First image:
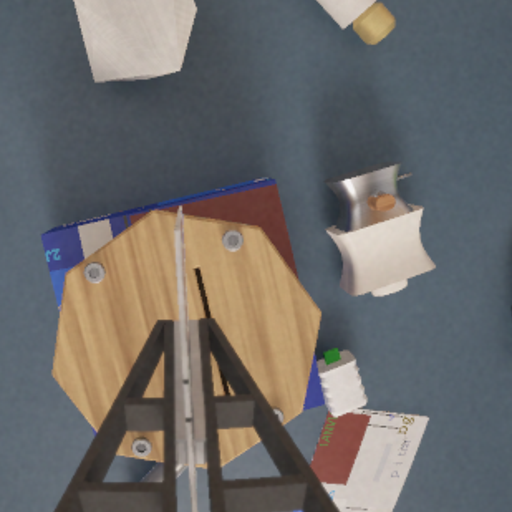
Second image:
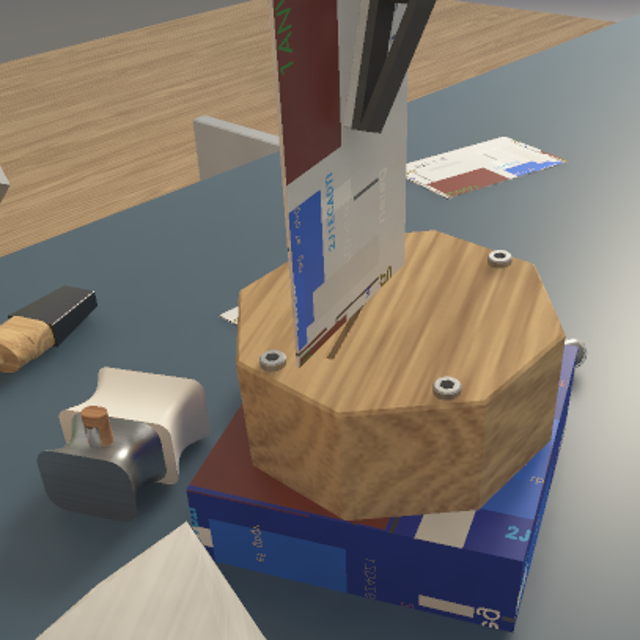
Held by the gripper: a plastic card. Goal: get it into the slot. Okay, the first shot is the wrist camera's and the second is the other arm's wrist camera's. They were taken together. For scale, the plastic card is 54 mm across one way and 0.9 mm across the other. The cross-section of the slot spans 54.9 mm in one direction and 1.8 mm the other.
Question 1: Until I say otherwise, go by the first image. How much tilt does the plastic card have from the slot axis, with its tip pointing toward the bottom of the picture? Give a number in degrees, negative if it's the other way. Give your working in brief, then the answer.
Tip at (185, 295)
50 mm back along its center line: (186, 341)
If it were straight, that would be at (186, 331)
The difference has a component of 9.7 px toward the bottom of the picture
At about 4.52 px/mm, that's 9.7 / 4.52 = 2.1 mm
Its back end leans asin(2.1 / 50) = 2° that way, so its tip points toward the top of the picture
Answer: -2

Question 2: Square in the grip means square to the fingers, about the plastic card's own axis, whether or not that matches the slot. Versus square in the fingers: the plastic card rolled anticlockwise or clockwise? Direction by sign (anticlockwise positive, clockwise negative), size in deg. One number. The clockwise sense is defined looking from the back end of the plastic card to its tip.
2

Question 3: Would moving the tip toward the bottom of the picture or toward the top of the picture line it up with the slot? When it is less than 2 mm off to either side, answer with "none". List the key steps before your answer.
Tip at (185, 295), slot at (216, 349)
Gap along the axis ≈ 10.2 mm
Pushed straight in, it lands at (185, 290)
Its miss has a component of 58.7 px toward the top of the picture
Scale that way ≈ 3.05 px/mm
Offset = 58.7 / 3.05 = 19.2 mm
Answer: Down

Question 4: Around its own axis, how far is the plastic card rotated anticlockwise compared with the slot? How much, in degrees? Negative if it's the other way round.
-10

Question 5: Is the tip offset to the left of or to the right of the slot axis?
Left

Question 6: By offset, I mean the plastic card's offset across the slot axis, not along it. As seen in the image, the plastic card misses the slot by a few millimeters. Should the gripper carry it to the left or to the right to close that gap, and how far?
To the right, 9.9 mm

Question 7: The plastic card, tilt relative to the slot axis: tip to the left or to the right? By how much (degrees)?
0°
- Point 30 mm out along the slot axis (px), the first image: (222, 375)
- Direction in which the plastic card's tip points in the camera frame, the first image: [-0.01, 0.00, 1.00]
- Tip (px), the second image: (354, 312)
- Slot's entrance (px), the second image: (362, 299)
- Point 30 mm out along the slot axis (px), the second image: (358, 197)
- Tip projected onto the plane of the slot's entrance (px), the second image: (356, 346)

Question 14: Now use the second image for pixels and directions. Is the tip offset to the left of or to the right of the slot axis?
Left

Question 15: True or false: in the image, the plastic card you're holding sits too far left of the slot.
True
